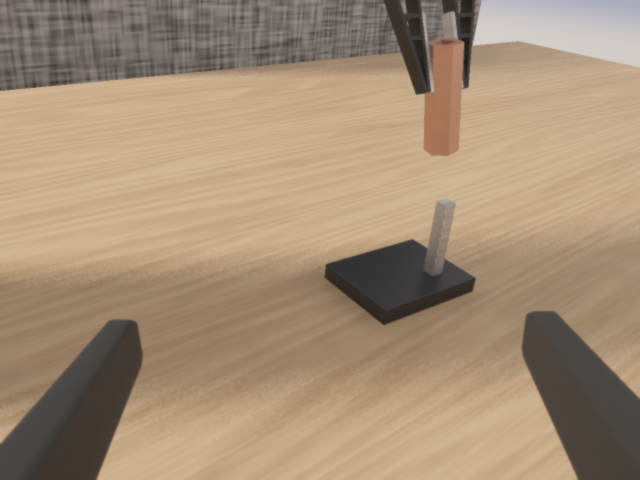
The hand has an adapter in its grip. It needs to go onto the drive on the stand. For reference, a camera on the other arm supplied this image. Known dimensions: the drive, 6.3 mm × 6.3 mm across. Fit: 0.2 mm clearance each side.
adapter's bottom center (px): [441, 150]
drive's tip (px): [446, 202]
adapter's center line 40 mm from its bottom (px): [444, 60]
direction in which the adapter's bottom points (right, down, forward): [0.07, 0.86, 0.50]
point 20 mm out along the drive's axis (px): [454, 159]
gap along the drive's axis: 18.1 mm
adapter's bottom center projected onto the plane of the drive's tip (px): [434, 187]
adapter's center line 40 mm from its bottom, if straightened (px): [457, 59]
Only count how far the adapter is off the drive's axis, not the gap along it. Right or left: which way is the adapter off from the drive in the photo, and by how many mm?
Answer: Left, 6.6 mm
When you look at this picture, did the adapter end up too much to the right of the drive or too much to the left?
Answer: left
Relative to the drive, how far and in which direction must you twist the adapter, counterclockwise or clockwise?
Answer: Twist it 10° clockwise.
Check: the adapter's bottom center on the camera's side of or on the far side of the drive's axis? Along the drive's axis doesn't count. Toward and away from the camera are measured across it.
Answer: far side
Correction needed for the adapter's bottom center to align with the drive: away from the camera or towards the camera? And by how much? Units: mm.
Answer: towards, 15.1 mm
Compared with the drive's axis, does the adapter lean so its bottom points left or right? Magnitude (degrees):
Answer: right, 8°
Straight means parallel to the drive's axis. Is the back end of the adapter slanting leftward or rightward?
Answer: It slants leftward.
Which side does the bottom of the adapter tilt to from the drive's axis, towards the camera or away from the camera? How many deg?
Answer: away, 4°
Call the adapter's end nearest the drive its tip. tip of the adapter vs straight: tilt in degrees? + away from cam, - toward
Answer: +4°
